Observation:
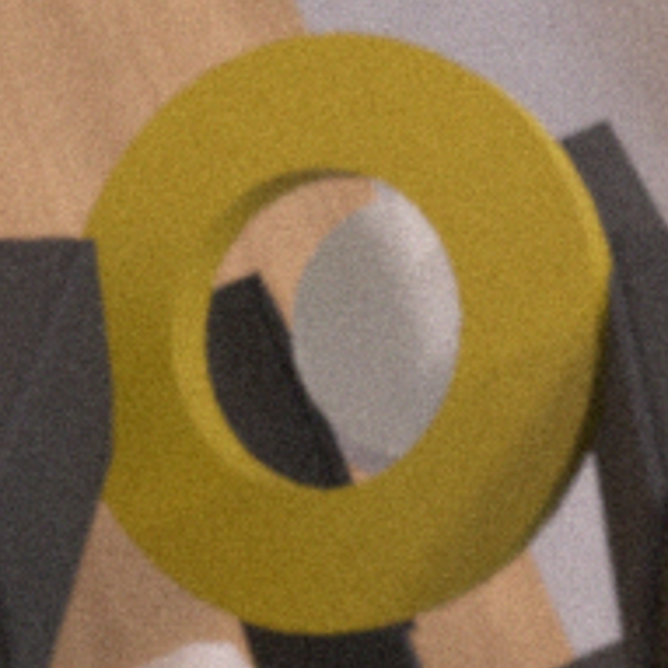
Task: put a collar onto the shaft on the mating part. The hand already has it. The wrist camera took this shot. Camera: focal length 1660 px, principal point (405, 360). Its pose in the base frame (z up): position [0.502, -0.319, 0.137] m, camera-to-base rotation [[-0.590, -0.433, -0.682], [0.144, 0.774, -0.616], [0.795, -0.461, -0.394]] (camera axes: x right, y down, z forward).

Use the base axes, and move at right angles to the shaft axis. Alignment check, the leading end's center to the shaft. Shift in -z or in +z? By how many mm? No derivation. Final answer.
5 mm +z

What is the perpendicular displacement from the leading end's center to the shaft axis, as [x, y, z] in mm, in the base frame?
[-3.0, -0.3, 5.3]

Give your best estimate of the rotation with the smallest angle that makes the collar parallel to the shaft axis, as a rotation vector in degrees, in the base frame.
[10, -20, 11]

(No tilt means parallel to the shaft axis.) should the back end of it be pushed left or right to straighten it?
right

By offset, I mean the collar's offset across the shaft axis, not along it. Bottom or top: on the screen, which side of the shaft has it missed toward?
bottom

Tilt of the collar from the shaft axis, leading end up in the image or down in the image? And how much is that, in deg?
1° down

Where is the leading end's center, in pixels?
(338, 334)

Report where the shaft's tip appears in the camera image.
(426, 325)

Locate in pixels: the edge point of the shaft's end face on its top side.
(425, 191)

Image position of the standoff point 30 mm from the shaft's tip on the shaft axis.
(436, 279)

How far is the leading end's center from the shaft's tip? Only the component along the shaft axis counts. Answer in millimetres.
Hard to tell when looking along the axis: roughly 7 to 20 mm. A look from the side would help.

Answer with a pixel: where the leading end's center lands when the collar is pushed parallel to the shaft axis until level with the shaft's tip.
(343, 345)
